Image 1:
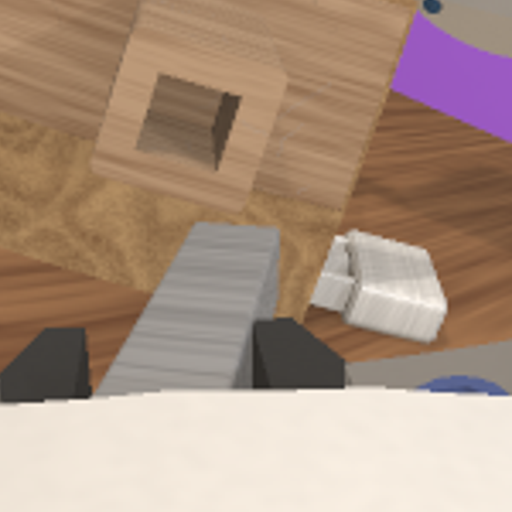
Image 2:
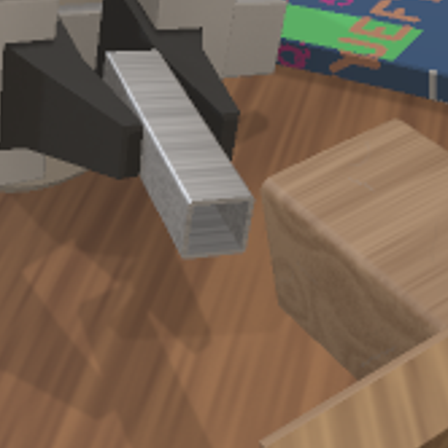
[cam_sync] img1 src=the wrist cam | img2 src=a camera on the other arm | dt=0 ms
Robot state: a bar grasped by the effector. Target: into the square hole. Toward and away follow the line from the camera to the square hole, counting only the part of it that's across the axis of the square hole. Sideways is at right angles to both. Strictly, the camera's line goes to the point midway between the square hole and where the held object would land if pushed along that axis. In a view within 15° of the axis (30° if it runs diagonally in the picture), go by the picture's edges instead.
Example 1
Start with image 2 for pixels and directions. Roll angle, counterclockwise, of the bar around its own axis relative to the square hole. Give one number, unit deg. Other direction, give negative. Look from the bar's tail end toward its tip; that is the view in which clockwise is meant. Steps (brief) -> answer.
Across its tip, its midline runs from (184, 231) to (250, 224)
Matched to the square hole, that would run from (184, 239) to (250, 216)
So it's rolled about 17° counterclockwise
So: 17
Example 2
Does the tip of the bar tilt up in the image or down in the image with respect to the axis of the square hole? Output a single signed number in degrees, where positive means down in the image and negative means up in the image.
10
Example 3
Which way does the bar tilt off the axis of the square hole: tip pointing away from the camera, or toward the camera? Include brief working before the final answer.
Tip at (217, 228)
30 mm back along its center line: (159, 126)
If it were straight, that would be at (125, 141)
The difference has a component of 13.5 px away from the camera
At about 4.77 px/mm, that's 13.5 / 4.77 = 2.8 mm
Its tail end leans asin(2.8 / 30) = 5° that way, so its tip points toward the camera
So: toward
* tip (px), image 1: (235, 264)
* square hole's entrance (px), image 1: (188, 124)
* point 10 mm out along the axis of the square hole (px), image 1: (188, 148)
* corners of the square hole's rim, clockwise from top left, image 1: (159, 72), (242, 97), (216, 173), (134, 150)
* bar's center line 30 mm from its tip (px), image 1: (185, 385)
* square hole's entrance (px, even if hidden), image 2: (339, 214)
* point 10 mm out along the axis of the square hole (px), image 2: (295, 179)
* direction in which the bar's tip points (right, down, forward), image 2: [0.46, 0.65, -0.61]
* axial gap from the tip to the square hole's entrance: 19.0 mm
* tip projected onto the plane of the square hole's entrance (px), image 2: (292, 297)
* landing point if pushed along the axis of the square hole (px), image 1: (227, 203)
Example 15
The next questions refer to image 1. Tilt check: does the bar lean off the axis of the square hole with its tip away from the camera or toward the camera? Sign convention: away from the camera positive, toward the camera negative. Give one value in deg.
5
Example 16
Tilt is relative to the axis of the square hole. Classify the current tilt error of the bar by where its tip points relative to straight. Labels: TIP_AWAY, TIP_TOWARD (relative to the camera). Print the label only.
TIP_AWAY
